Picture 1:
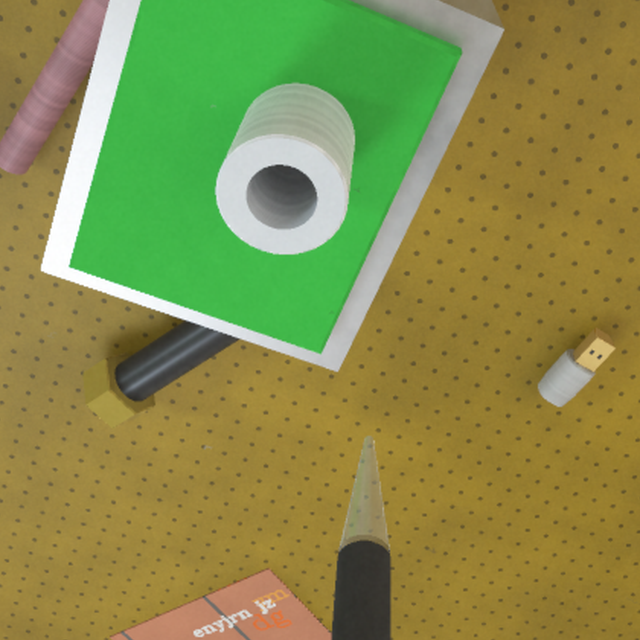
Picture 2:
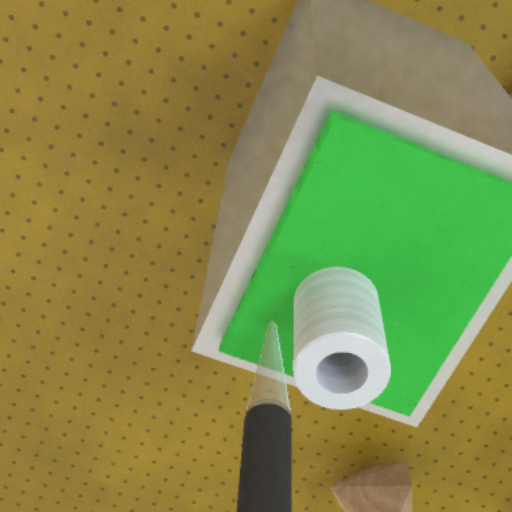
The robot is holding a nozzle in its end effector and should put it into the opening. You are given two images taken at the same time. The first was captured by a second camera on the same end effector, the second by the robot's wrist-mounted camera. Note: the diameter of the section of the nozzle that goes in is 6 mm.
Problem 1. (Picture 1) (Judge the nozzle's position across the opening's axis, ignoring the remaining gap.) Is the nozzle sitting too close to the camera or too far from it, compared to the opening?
Too far
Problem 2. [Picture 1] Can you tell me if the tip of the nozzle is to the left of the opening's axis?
no
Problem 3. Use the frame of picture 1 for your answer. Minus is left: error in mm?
16.5 mm
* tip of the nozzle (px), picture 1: (369, 439)
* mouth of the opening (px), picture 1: (281, 197)
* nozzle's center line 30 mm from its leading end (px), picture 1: (361, 631)
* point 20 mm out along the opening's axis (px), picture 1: (262, 267)
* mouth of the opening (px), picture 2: (342, 373)
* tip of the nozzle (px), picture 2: (272, 324)
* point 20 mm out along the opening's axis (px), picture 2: (348, 452)
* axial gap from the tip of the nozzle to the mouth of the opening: 20.5 mm
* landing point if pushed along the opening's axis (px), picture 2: (275, 254)
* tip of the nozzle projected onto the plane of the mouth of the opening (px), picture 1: (372, 351)
